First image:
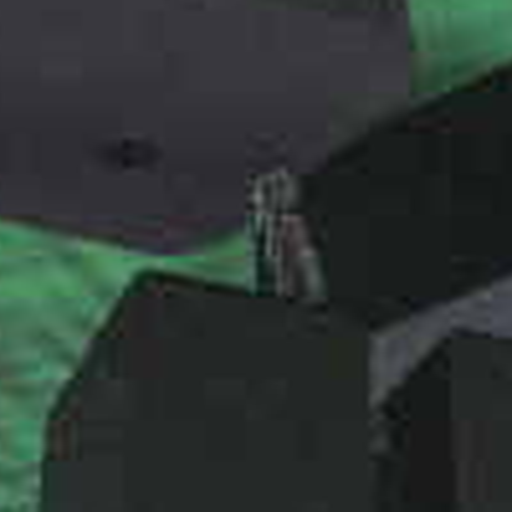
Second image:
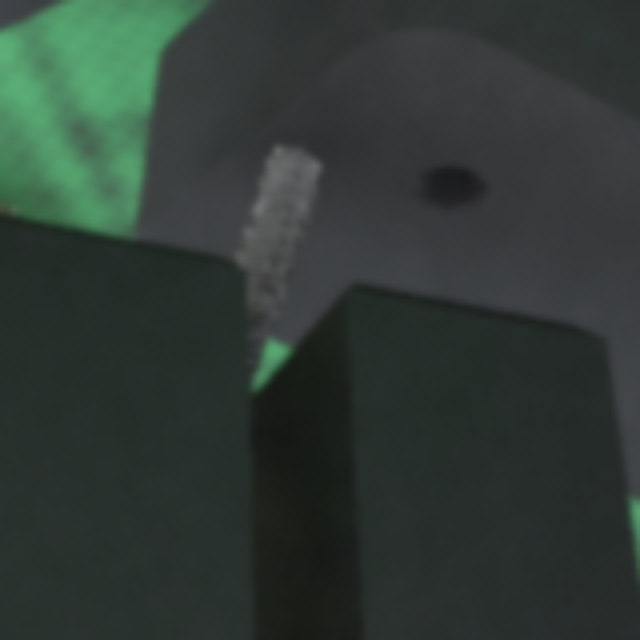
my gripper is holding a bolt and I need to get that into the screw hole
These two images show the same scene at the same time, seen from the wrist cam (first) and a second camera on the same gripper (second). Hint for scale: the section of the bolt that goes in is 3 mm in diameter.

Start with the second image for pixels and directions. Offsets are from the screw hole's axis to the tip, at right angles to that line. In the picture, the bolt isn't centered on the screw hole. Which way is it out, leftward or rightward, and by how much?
Leftward, 8.6 mm

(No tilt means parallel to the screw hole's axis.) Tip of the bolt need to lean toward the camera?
Yes

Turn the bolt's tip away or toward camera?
toward

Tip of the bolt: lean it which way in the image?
Left

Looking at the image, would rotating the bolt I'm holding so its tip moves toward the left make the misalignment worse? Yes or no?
No

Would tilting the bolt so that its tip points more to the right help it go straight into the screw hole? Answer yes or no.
no

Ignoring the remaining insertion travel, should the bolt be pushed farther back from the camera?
Yes.

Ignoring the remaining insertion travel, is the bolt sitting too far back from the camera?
No.
